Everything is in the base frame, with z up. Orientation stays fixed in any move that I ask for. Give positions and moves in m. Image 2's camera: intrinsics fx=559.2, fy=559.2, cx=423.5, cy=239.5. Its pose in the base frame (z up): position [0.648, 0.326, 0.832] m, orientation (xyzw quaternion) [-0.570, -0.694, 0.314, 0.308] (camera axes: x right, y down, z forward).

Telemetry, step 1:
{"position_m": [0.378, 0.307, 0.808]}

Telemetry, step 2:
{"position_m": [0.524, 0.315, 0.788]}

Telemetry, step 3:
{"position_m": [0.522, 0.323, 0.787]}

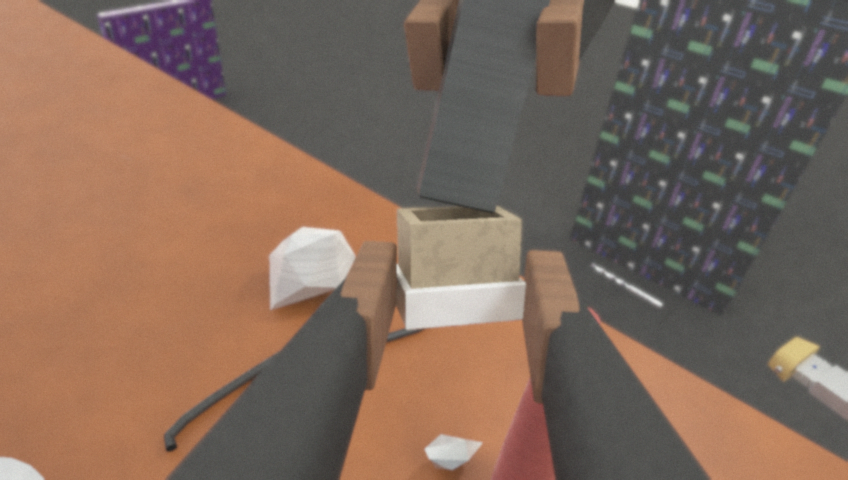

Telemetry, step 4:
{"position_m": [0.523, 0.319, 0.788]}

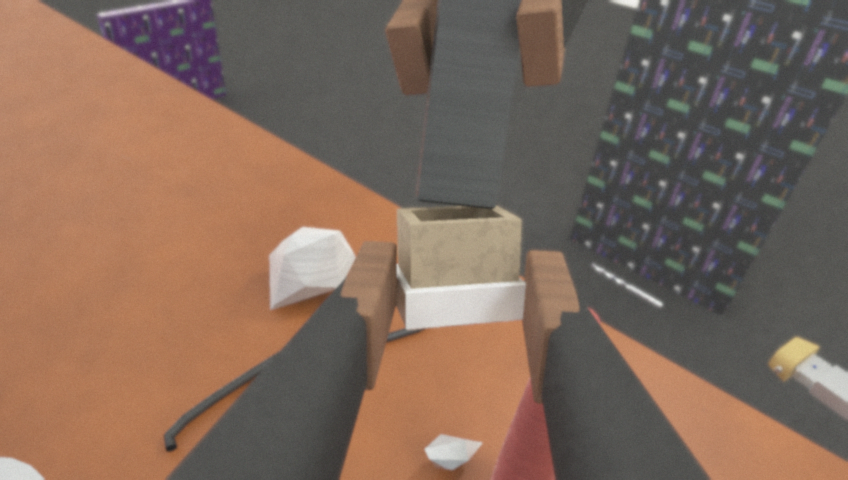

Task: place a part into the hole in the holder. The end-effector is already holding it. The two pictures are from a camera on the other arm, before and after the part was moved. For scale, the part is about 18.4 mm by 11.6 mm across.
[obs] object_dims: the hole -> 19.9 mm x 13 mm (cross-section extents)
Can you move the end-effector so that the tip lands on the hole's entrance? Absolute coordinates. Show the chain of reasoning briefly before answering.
Now at [0.523, 0.319, 0.788]
Move by [0.004, 0.001, 0.000]
x: 0.523 + 0.004 = 0.527
y: 0.319 + 0.001 = 0.320
z: 0.788 + 0.000 = 0.788
So: [0.527, 0.320, 0.788]
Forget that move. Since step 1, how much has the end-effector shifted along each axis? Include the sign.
[0.145, 0.012, -0.020]
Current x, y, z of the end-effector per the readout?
[0.523, 0.319, 0.788]
